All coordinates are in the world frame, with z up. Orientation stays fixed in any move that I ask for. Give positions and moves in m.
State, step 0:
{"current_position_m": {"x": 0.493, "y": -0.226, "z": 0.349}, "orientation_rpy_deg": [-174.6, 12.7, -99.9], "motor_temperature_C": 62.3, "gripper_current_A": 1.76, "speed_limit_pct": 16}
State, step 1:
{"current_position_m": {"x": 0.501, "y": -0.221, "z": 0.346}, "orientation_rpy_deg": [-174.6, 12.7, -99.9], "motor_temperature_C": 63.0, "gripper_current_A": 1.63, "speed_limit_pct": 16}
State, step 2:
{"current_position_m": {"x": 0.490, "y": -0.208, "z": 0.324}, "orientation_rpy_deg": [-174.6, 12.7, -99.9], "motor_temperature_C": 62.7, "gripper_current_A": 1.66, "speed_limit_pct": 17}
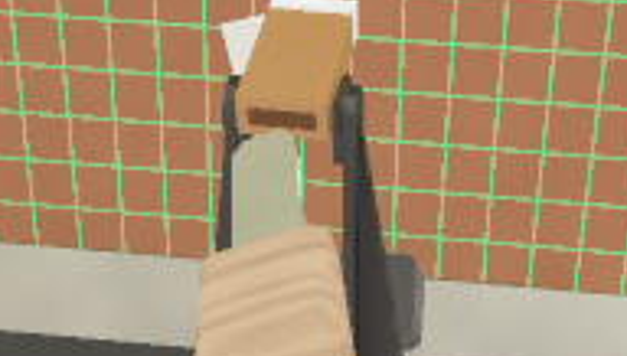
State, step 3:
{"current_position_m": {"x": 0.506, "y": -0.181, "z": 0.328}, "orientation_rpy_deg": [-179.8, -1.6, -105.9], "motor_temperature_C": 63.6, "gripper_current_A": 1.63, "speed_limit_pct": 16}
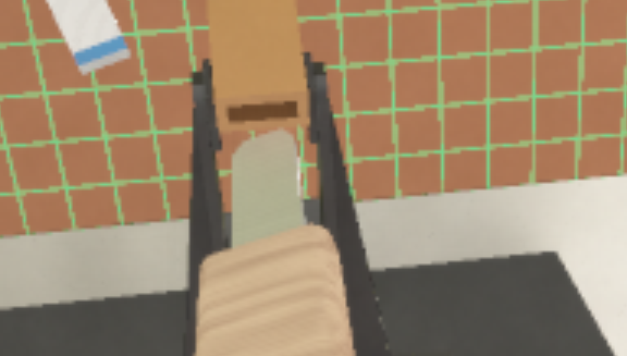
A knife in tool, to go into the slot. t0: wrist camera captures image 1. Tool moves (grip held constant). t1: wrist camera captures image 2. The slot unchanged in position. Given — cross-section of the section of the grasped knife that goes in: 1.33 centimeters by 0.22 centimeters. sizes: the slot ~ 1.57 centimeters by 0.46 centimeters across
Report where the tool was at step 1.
{"x": 0.501, "y": -0.221, "z": 0.346}
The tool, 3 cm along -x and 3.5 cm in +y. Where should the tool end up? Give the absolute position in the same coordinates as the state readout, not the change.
{"x": 0.476, "y": -0.146, "z": 0.328}
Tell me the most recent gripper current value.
1.63 A
